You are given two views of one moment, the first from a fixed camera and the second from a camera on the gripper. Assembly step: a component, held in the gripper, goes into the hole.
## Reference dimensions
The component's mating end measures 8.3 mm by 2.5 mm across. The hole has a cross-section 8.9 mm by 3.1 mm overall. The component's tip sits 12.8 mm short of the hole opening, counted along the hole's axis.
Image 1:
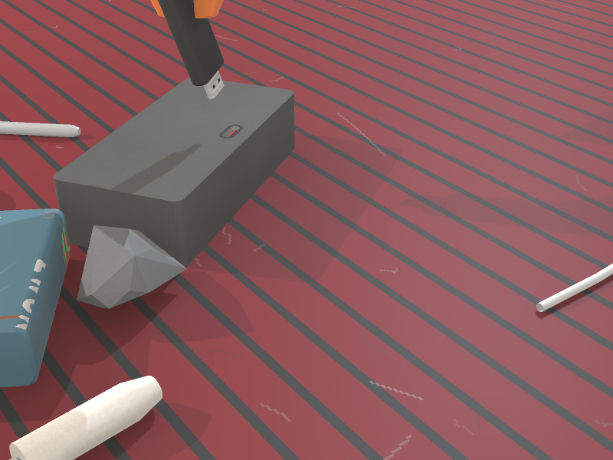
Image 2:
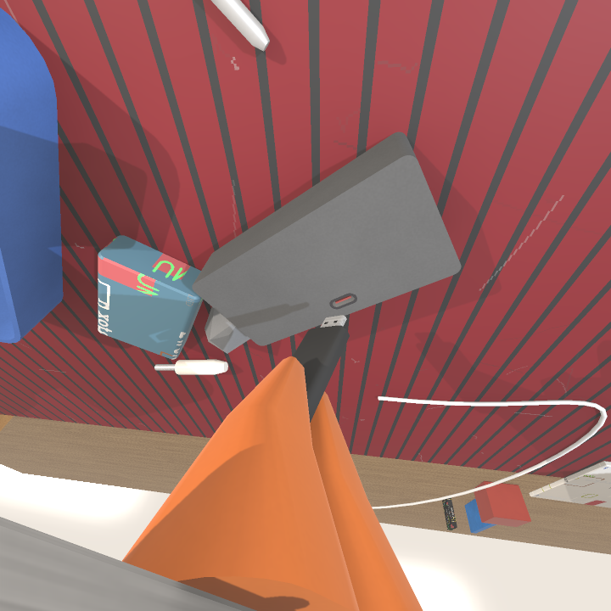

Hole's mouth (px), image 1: [231, 131]
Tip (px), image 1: [216, 92]
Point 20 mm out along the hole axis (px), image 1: [228, 72]
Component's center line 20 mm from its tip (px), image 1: [194, 36]
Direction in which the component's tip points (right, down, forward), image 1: [0.27, 0.75, 0.61]
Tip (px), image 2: [335, 318]
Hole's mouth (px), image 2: [343, 301]
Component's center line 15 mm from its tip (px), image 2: [318, 350]
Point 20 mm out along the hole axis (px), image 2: [341, 343]
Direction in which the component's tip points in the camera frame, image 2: [0.42, -0.62, 0.67]
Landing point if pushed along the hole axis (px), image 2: [337, 293]
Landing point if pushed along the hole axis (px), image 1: [218, 129]
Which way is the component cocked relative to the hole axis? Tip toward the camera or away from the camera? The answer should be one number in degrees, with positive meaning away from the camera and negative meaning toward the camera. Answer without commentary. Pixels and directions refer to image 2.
+2.7
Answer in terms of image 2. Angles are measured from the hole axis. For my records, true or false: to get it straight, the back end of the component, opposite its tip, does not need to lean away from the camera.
False
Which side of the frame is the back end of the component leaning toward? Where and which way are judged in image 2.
Left
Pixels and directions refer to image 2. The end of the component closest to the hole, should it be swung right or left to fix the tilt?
It should be swung left.
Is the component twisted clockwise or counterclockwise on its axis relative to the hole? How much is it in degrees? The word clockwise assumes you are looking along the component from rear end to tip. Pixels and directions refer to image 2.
3.0 deg clockwise
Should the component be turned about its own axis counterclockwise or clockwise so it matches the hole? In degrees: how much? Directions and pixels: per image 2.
3.0 deg counterclockwise
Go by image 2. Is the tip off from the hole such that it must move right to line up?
Yes
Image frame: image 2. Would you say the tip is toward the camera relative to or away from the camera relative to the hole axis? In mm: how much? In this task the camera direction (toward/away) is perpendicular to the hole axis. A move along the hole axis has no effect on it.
3.9 mm toward
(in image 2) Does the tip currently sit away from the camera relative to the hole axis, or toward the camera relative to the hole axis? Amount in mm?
3.9 mm toward
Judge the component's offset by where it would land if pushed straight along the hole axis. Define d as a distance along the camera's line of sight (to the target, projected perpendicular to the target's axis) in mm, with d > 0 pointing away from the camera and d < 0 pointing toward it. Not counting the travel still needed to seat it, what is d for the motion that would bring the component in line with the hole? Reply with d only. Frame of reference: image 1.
-2.2
